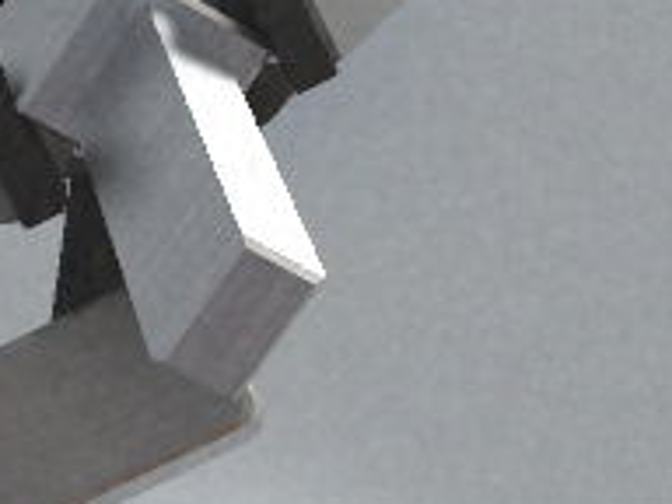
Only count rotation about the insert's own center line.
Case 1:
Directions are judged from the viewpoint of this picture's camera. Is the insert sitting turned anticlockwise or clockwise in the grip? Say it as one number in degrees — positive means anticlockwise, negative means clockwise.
31
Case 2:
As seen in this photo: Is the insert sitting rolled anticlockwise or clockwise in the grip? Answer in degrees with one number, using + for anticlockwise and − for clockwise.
31
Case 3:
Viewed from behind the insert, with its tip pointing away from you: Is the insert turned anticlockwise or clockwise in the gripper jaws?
Clockwise
